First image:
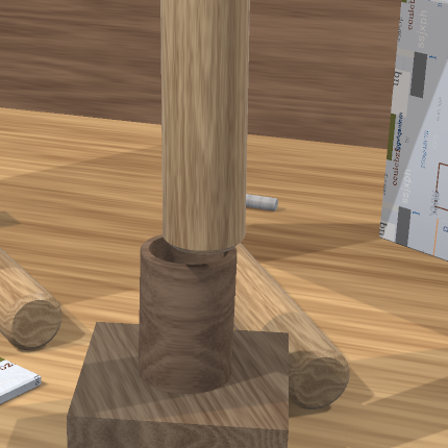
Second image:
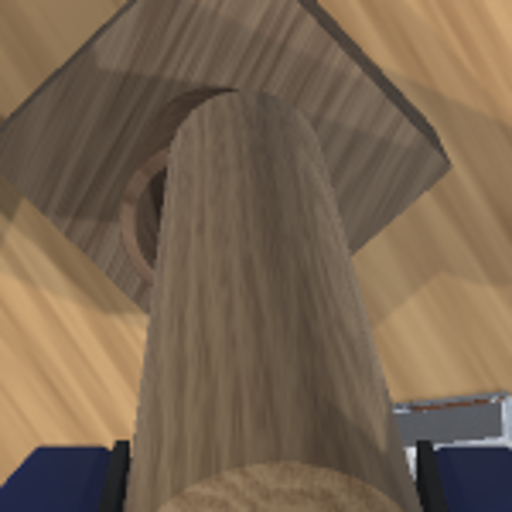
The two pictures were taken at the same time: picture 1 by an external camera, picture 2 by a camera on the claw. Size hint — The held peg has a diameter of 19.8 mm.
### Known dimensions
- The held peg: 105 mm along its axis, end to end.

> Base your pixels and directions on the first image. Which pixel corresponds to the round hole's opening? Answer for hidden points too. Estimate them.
[188, 248]
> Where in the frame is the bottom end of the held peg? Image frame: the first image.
[203, 241]
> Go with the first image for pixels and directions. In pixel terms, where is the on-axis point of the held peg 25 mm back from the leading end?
[204, 142]
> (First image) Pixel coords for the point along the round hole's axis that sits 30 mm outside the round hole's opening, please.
[192, 133]
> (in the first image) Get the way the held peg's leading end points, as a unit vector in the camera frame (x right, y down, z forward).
[0.02, 0.91, 0.42]
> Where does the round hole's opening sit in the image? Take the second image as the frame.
[206, 225]
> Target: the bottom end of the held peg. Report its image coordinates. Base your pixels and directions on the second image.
[245, 161]
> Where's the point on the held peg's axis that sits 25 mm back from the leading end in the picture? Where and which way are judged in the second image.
[249, 219]
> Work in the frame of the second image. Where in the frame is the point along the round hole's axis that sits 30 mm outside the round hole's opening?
[195, 303]
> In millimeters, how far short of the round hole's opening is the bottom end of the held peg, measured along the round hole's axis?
6.8 mm
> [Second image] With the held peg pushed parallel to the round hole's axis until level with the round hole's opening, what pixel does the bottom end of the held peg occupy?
[246, 148]
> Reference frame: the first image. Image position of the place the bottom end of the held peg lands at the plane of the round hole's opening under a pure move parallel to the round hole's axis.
[202, 267]
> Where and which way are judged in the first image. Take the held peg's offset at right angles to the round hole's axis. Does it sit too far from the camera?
No.
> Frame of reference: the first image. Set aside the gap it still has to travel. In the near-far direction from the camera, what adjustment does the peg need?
Move it farther from the camera.
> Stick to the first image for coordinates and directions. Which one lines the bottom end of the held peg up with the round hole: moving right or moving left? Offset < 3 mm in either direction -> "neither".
Left
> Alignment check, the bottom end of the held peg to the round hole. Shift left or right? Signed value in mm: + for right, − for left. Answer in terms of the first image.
-3.6
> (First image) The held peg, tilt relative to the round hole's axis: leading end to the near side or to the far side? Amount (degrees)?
Far side, 1°
